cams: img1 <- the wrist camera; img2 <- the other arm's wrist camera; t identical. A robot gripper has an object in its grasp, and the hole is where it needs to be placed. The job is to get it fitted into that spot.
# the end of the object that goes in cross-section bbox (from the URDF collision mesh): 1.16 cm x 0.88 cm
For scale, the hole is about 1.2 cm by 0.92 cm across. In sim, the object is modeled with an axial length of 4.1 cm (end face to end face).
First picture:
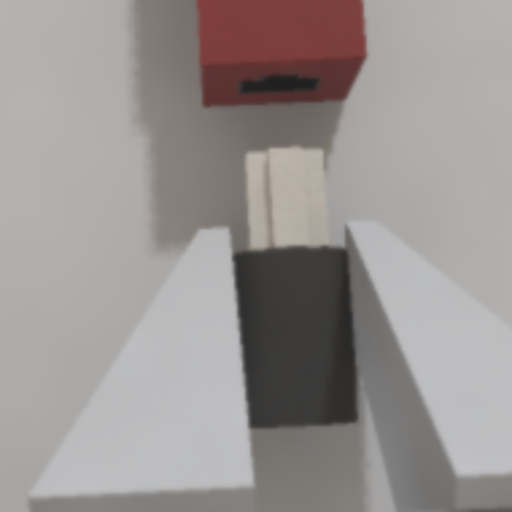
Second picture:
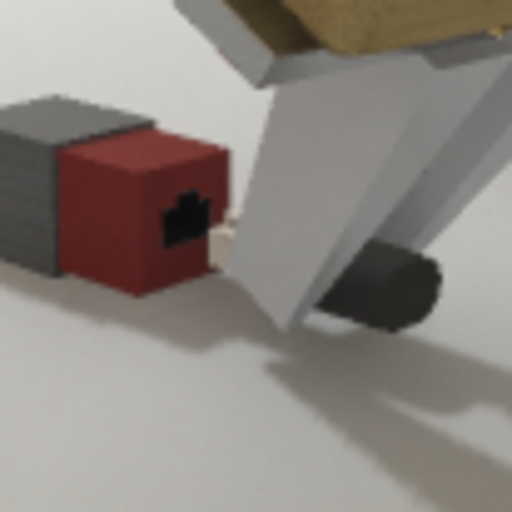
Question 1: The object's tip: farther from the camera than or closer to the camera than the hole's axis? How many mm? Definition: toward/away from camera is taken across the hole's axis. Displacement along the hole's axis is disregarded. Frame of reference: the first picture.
Farther, 1 mm
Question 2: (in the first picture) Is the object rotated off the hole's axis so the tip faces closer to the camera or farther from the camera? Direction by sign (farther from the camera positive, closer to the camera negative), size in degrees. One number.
0
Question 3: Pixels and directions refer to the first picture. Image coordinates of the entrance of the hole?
[278, 85]
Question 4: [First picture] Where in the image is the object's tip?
[282, 154]
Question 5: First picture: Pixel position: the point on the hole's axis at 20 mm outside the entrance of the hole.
[286, 212]
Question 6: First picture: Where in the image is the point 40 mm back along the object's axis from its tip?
[299, 419]
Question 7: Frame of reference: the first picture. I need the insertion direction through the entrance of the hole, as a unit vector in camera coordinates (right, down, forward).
[-0.05, -0.98, 0.17]
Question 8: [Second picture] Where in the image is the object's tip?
[230, 239]
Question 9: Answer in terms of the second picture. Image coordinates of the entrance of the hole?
[187, 222]
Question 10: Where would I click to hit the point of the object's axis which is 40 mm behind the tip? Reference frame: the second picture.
[407, 293]
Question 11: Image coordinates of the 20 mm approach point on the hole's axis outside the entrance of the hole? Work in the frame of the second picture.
[268, 247]
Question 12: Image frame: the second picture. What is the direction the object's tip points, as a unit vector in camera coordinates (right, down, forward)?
[-0.70, -0.24, 0.68]
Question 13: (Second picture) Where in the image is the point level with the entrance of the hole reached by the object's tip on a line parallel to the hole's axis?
[187, 226]
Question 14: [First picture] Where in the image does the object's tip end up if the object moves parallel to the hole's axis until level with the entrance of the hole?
[278, 86]
